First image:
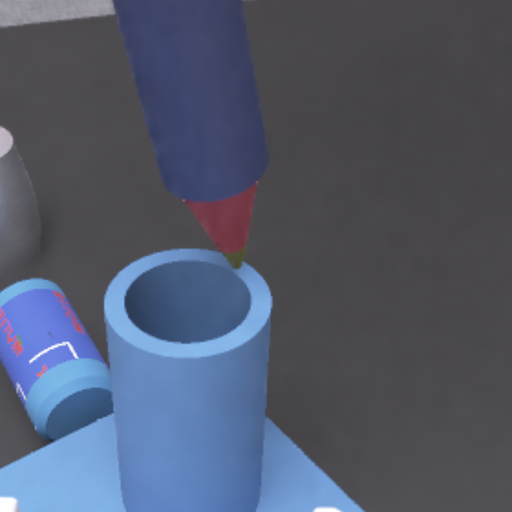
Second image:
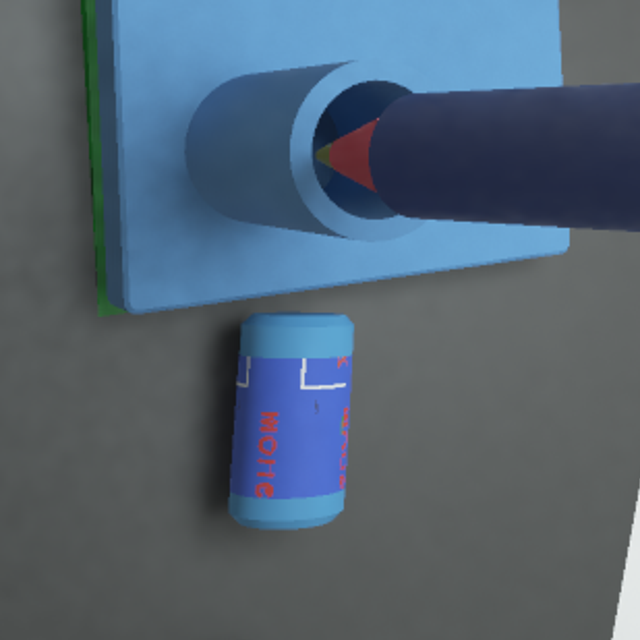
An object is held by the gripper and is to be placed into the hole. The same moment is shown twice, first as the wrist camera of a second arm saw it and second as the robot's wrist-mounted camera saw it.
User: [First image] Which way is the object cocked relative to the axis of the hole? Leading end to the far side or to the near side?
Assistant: far side
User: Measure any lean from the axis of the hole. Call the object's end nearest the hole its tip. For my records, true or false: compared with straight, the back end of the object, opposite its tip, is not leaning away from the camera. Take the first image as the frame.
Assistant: True
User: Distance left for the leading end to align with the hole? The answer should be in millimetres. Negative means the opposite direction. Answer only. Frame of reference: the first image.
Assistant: 8.9
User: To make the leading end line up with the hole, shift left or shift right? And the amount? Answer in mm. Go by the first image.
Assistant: 8.9 mm left
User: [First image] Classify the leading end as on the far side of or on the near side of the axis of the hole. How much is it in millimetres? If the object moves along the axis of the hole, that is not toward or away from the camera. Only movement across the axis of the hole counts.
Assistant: 6.6 mm to the far side
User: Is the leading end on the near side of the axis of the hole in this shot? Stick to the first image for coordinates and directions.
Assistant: no
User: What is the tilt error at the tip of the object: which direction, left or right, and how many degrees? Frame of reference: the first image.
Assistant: Right, 10°
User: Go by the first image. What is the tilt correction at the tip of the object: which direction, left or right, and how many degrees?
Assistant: Left, 10°
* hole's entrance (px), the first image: (187, 300)
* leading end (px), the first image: (237, 265)
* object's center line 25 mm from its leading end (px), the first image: (213, 160)
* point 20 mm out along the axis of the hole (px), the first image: (186, 208)
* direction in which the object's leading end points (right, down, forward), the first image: [0.22, 0.62, 0.75]
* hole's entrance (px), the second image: (378, 149)
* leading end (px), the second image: (320, 155)
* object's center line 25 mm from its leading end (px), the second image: (423, 155)
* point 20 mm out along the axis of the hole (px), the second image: (436, 150)
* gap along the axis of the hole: 2.6 mm
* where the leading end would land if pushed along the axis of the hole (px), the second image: (314, 155)
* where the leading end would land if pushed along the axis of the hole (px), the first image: (236, 276)
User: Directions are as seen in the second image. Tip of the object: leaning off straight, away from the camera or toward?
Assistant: Toward
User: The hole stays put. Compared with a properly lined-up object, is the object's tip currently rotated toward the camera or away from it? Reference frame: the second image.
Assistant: The tip is rotated 12° toward the camera.
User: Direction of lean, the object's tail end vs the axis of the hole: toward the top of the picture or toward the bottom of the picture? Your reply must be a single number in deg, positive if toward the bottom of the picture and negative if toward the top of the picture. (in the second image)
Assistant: -1
